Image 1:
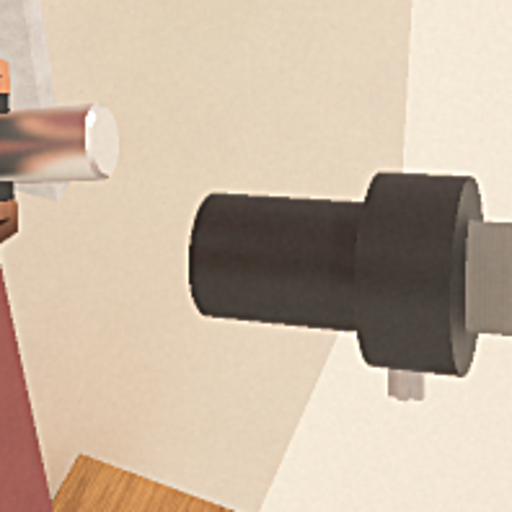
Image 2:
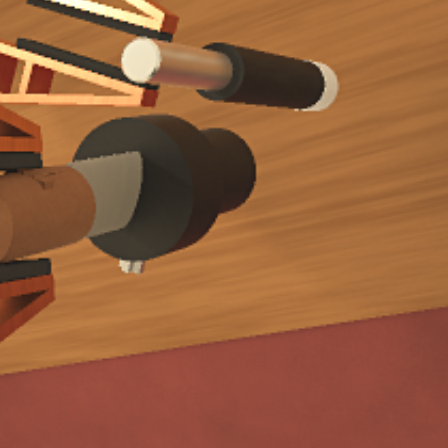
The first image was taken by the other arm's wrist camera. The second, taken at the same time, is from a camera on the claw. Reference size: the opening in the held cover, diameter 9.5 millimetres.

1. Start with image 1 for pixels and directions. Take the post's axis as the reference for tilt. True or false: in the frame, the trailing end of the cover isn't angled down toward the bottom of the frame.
False

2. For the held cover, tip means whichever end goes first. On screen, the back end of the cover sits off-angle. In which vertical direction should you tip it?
Up

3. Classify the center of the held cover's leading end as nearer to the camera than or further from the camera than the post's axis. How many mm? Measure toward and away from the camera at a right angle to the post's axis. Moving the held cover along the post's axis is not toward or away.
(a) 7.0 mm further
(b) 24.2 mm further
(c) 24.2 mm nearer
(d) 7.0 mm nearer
b

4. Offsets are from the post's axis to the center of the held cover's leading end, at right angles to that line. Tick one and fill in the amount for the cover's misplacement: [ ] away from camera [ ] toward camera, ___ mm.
Away from camera, 24.2 mm

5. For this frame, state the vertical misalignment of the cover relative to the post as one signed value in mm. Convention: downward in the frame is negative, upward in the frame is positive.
-13.9 mm

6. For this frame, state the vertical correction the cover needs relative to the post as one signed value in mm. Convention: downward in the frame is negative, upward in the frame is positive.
+13.9 mm

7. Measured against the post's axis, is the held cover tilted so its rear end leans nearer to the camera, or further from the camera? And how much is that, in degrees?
Nearer, 1°

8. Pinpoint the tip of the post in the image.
[105, 141]

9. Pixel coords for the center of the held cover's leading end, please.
[209, 254]

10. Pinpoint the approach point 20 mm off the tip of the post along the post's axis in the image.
[278, 130]

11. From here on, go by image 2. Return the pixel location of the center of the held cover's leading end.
[217, 170]

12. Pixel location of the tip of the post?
[139, 59]

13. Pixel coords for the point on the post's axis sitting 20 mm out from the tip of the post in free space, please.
[86, 51]

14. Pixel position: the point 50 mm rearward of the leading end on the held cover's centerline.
[65, 204]

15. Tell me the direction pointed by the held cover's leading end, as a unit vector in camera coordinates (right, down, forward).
[0.55, -0.10, 0.83]

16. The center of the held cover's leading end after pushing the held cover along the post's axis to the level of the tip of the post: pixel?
[224, 170]

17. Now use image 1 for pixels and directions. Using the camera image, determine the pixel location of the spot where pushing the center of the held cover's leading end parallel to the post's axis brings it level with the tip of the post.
[185, 254]

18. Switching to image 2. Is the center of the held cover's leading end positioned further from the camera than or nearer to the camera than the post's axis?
Nearer

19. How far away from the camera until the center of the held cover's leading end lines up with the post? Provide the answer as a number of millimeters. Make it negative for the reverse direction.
19.7

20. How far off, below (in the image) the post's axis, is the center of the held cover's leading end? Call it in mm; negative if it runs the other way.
19.8
